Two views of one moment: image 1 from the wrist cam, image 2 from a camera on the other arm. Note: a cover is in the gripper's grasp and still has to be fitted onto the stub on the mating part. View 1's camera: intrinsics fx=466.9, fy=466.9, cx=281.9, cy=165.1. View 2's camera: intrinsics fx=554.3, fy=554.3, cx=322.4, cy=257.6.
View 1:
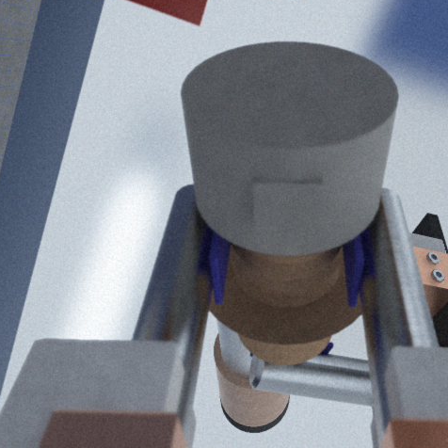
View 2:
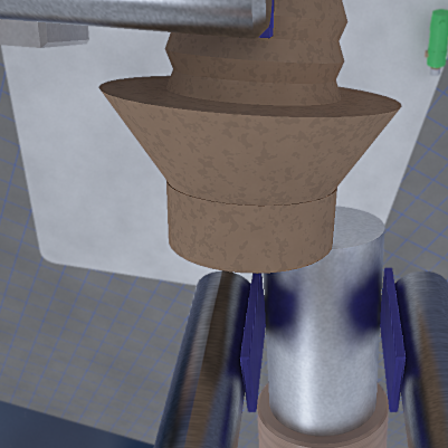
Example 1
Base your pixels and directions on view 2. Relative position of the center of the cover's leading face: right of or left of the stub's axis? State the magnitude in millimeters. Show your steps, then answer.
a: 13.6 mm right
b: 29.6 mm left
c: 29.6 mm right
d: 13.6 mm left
Leading end at (252, 240), stub at (322, 225)
Gap along the axis ≈ 1.2 mm
Pushed straight on, it lands at (252, 246)
Its miss has a component of 70.9 px left
Scale that way ≈ 5.2 px/mm
Offset = 70.9 / 5.2 = 13.6 mm
Answer: d
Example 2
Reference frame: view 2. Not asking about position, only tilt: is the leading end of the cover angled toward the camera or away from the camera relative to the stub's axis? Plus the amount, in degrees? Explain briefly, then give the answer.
If it were straight, the cover would be seen about 68° from end-on
It's seen about 69° from end-on
Its back end leans 69 - 68 = 1° away from the camera, so its leading end points toward the camera
Answer: toward, 1 deg
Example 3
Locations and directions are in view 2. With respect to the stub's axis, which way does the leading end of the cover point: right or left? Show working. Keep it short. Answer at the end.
Leading end at (252, 240)
30 mm back along its center line: (256, 67)
If it were straight, that would be at (242, 67)
The difference has a component of 13.8 px right
At about 6.24 px/mm, that's 13.8 / 6.24 = 2.2 mm
Its back end leans asin(2.2 / 30) = 4° that way, so its leading end points left
Answer: left
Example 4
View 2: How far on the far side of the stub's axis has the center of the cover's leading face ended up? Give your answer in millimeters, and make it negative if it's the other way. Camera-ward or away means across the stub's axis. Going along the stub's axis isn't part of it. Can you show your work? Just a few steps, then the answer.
View 2: leading end at (252, 240), stub at (322, 225)
View 1: leading end at (285, 318), stub at (251, 282)
Let g be the gap along the axis, d the offset away from view 2's camera, and s the offset to the right in view 2
s ≈ -13.6 mm
In view 2 it looks -2.7 mm out along the axis: 0.94 g + 0.35 d + 0.02 s = -2.7
In view 1 it looks 9.7 mm across the axis (right is positive): -1.0 d + 0.03 s = 9.7
Solving: g = 1.2 mm, d = -10.1 mm
Answer: -10.1
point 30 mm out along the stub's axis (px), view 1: (249, 221)
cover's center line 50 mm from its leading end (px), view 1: (287, 193)
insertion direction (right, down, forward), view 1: [-0.03, 0.74, 0.67]
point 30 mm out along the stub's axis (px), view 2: (322, 68)
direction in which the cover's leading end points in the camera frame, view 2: [-0.07, 0.92, 0.39]
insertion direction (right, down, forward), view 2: [0.00, 0.91, 0.41]
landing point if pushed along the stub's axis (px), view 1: (285, 320)
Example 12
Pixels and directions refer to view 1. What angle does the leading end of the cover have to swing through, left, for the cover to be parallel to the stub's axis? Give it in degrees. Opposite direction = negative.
1
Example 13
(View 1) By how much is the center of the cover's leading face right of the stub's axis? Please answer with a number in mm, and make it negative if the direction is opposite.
10.5
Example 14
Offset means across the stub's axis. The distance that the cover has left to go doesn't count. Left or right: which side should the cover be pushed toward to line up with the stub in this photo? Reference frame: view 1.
left
